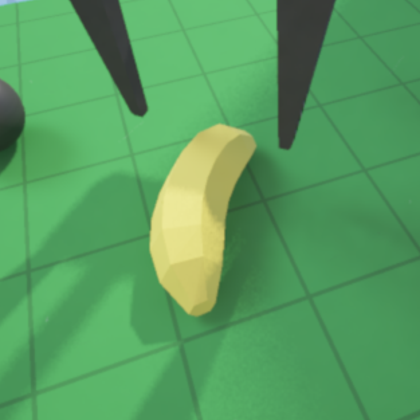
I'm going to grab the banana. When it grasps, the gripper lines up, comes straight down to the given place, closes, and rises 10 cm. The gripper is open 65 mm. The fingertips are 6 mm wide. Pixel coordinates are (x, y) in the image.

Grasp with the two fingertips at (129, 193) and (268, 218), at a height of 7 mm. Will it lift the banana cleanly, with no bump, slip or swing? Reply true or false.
true
